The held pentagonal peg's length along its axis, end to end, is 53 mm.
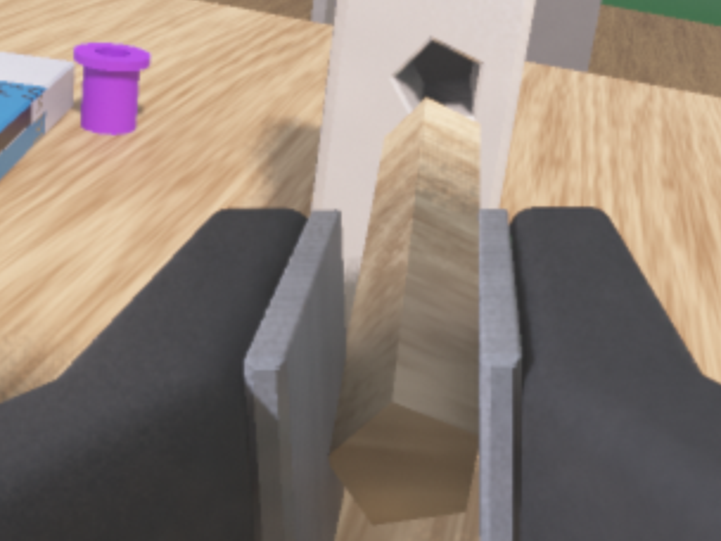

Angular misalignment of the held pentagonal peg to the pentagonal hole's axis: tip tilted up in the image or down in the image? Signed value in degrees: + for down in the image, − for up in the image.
-6
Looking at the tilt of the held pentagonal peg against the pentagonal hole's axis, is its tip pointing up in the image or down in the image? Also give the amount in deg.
Up, 6 deg
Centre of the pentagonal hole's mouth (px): [439, 85]
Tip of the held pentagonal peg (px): [434, 144]
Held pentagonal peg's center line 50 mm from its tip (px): [409, 442]
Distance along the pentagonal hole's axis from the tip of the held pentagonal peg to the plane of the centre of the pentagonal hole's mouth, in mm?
Unclear from nearly end-on: about 20 to 36 mm. A side view would settle it.
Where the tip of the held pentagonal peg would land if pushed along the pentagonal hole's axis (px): [439, 86]
